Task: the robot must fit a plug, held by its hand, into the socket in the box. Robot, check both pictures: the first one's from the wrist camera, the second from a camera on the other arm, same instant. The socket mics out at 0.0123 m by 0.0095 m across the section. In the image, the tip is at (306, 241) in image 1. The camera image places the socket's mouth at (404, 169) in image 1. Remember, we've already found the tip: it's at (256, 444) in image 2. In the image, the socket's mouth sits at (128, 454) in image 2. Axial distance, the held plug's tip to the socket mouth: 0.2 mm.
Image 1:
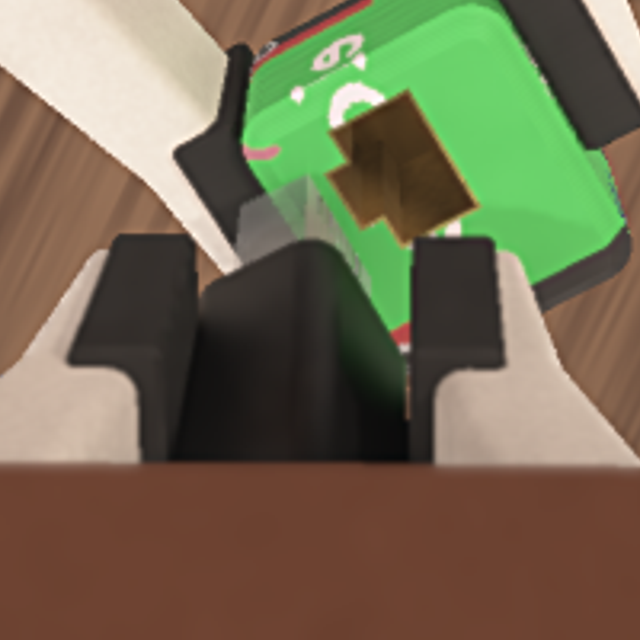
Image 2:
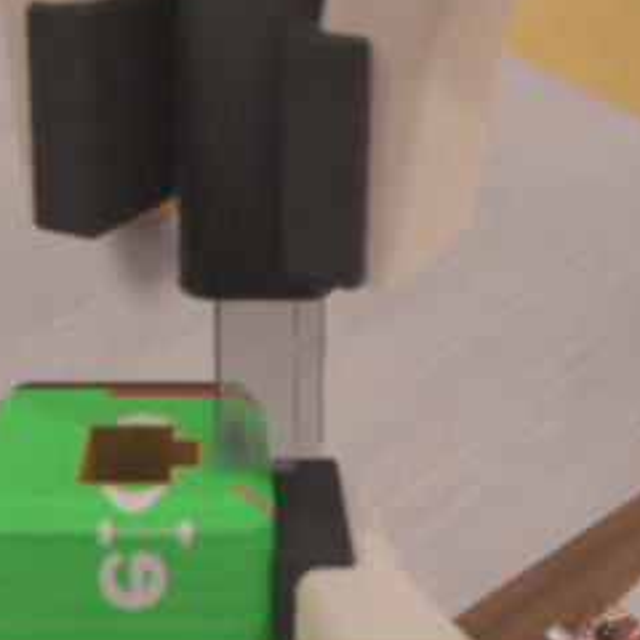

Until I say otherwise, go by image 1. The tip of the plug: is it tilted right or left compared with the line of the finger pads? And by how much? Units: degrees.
2° left

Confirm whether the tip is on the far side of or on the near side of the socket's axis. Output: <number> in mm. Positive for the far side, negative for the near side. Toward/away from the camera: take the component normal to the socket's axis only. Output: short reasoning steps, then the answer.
Image 1: tip at (306, 241), socket at (404, 169)
Image 2: tip at (256, 444), socket at (128, 454)
Let g be the gap along the axis, d the offset away from image 1's camera, and s the offset to the right in image 1
s ≈ -8.6 mm
In image 1 it looks 5.6 mm out along the axis: 0.45 g + 0.89 d + 0.06 s = 5.6
In image 2 it looks 0.5 mm out along the axis: 0.92 g + 0.33 d + 0.21 s = 0.5
Solving: g = 0.1 mm, d = 6.8 mm
=> 6.8
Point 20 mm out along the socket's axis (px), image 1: (413, 289)
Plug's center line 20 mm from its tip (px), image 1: (300, 369)
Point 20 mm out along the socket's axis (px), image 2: (125, 223)
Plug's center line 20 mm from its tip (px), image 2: (257, 217)
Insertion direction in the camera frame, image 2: [0.00, 0.98, 0.22]
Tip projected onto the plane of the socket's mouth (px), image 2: (256, 446)
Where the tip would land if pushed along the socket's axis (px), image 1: (306, 240)

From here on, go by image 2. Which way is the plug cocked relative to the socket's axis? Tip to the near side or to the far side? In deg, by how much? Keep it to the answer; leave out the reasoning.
0°
